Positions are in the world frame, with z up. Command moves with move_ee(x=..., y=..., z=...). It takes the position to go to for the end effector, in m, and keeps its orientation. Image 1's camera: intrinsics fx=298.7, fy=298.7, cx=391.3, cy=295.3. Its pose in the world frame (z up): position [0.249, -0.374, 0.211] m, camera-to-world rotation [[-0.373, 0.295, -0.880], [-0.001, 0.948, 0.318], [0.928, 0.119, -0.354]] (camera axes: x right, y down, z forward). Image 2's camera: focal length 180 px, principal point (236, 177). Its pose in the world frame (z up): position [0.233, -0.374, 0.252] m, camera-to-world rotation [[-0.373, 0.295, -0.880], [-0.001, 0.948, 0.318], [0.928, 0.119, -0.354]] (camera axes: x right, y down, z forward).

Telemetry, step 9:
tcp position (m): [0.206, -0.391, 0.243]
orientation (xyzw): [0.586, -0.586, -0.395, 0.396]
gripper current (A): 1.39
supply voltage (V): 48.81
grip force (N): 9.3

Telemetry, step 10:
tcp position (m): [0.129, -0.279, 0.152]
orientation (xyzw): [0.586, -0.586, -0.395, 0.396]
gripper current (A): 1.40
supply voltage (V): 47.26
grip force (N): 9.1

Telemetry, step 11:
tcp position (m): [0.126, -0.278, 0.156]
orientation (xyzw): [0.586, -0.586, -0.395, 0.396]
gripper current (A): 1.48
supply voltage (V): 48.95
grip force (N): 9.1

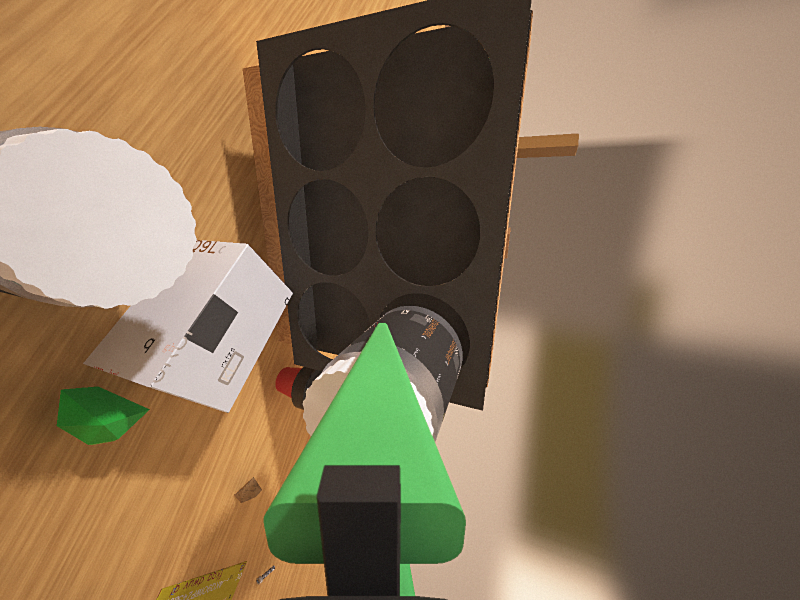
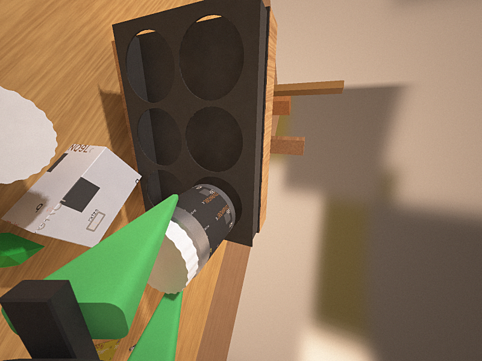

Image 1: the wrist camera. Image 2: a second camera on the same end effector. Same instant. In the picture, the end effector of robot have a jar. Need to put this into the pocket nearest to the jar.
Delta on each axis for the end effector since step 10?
[-0.003, 0.001, 0.004]
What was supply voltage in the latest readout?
48.95 V
